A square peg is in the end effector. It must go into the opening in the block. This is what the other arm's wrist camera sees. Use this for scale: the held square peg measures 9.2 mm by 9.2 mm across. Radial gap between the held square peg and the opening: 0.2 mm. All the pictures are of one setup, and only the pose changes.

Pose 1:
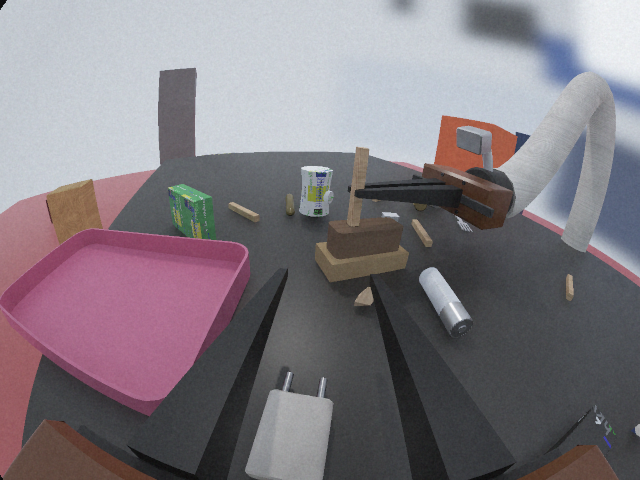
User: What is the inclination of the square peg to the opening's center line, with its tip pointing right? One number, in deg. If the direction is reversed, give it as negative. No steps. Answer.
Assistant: 0

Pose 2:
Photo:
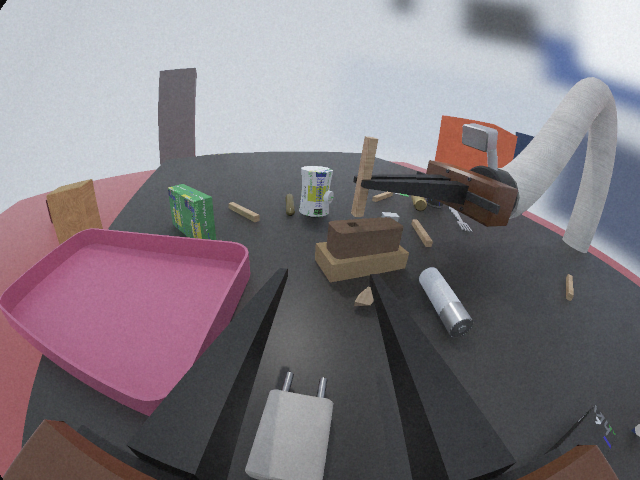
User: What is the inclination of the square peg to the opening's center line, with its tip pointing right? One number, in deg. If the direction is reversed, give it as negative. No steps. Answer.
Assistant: -3

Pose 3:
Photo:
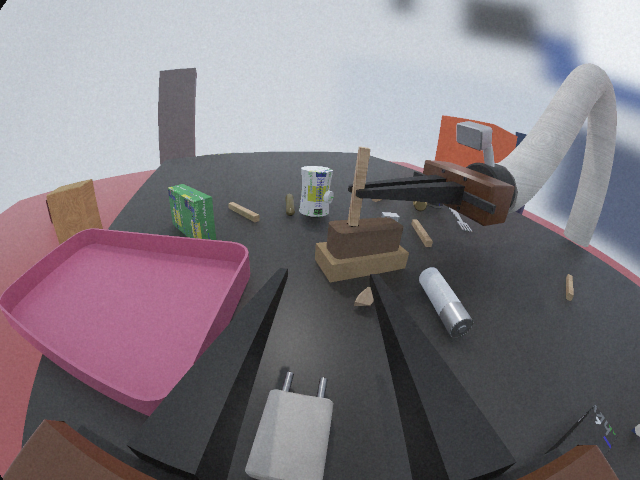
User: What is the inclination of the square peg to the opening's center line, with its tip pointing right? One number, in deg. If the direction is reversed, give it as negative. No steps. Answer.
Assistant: -1

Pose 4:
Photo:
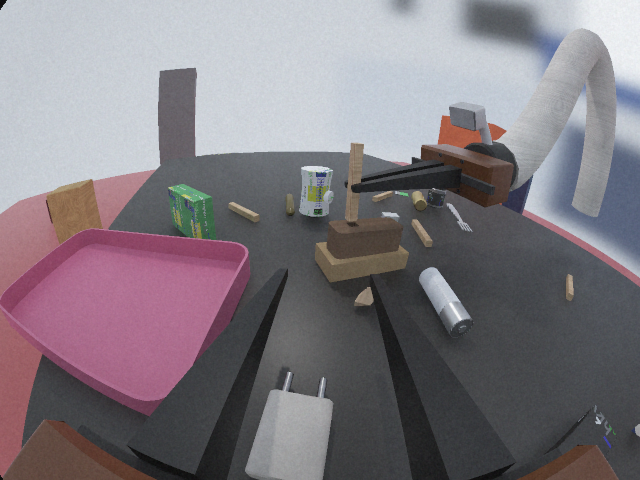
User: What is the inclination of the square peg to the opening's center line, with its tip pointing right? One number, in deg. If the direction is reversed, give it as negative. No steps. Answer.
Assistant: +2

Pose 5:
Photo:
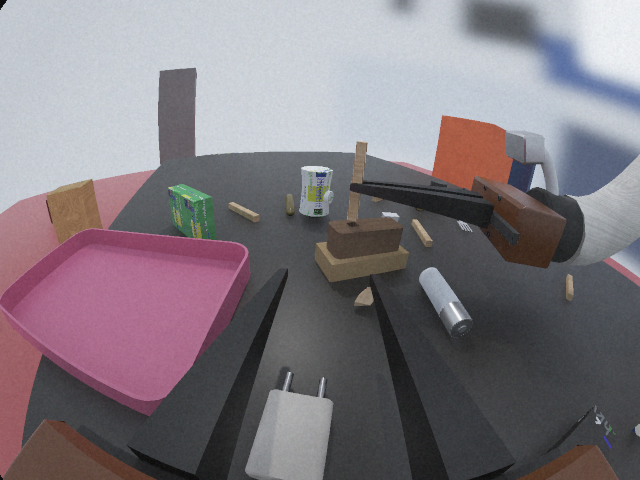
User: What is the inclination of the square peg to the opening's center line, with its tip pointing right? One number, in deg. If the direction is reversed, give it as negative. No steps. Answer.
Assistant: 0

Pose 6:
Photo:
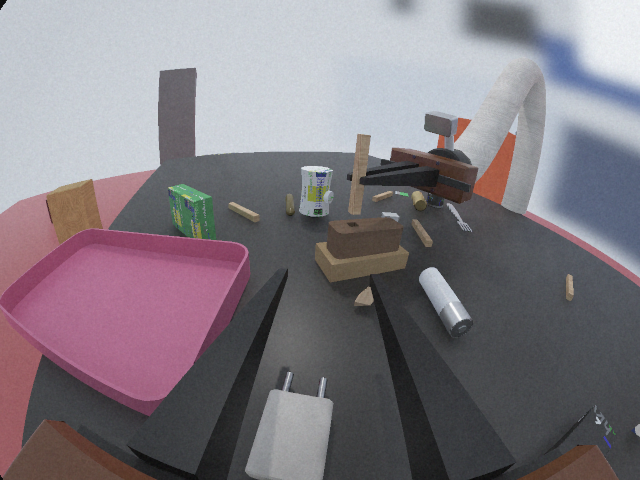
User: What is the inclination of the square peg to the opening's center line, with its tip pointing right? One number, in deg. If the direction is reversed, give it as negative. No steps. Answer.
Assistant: 0

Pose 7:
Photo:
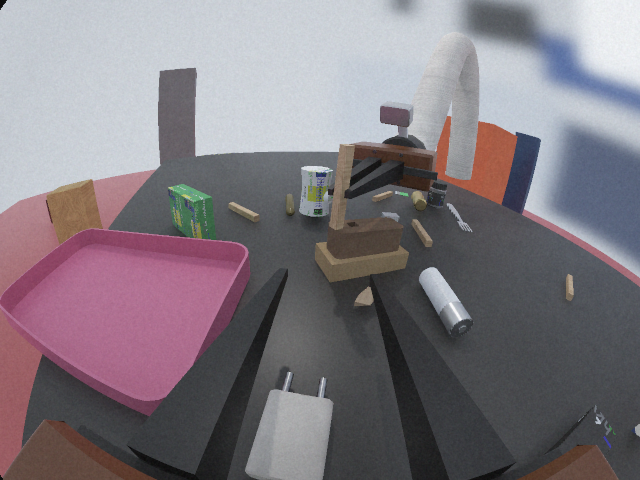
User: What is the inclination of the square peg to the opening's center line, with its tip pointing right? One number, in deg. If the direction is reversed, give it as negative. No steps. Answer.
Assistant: -1

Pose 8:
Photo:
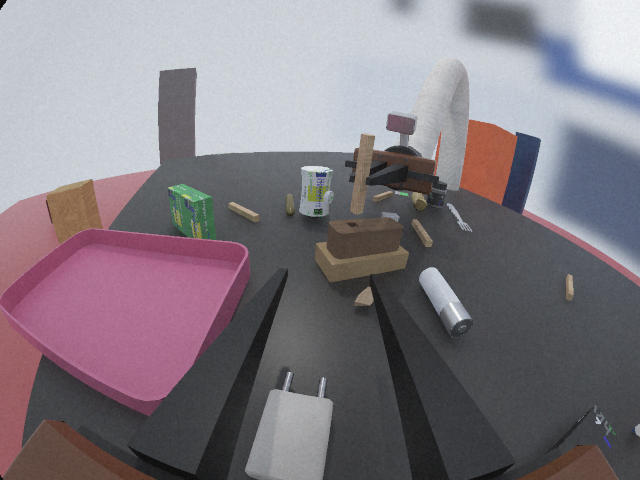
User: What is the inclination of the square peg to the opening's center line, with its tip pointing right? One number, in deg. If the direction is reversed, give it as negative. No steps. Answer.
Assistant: -1
